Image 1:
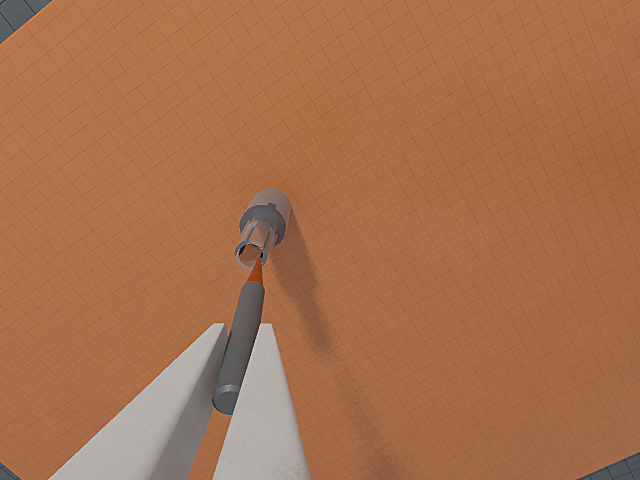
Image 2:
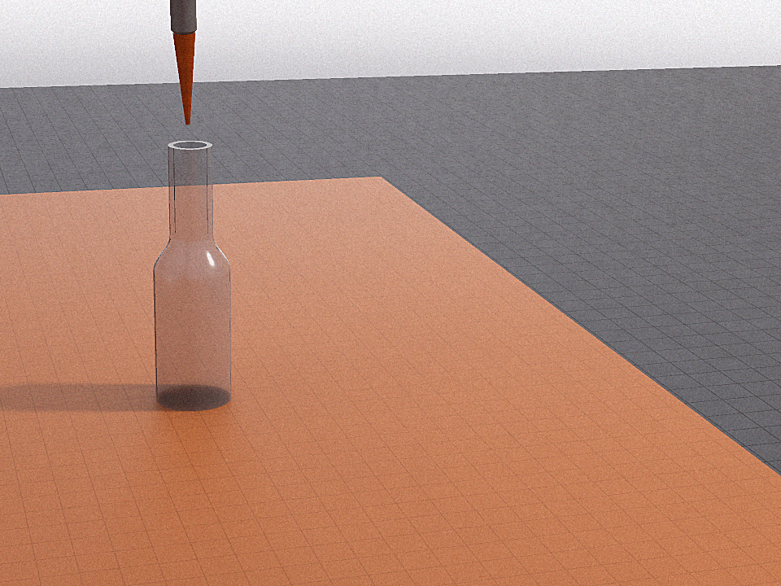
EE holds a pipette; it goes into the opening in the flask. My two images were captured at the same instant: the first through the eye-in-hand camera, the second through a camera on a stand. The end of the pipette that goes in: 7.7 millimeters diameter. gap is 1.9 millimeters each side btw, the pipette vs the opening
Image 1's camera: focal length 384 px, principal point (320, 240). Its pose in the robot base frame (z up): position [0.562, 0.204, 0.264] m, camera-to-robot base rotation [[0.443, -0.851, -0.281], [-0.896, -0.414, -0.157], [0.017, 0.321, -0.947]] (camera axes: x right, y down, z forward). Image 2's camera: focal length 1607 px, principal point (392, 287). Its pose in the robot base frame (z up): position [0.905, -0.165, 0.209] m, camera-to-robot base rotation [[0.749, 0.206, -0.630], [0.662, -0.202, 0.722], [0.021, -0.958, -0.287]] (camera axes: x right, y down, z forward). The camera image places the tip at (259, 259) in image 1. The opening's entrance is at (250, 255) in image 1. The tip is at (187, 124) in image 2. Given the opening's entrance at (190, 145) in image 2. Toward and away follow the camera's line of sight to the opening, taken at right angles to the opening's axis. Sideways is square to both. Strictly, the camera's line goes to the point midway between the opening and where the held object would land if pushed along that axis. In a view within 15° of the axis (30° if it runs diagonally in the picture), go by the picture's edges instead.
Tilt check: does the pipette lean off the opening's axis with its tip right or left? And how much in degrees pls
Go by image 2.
right, 1°
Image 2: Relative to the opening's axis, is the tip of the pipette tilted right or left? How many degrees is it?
right, 1°
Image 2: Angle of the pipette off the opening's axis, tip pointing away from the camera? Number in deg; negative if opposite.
3
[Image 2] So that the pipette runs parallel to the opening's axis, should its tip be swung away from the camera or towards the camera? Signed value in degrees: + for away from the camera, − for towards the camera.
-3
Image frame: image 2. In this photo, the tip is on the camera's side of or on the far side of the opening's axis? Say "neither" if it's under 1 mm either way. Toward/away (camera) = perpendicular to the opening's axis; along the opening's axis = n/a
camera's side
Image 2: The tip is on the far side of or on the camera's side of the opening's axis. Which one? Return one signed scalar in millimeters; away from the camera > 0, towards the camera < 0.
-5
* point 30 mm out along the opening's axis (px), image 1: (239, 282)
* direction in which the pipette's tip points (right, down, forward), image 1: [-0.07, -0.32, 0.94]
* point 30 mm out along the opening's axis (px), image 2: (188, 58)
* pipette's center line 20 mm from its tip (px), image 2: (185, 66)
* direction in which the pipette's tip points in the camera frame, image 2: [0.00, 0.94, 0.34]
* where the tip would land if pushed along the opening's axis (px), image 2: (188, 148)
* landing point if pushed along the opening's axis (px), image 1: (261, 252)
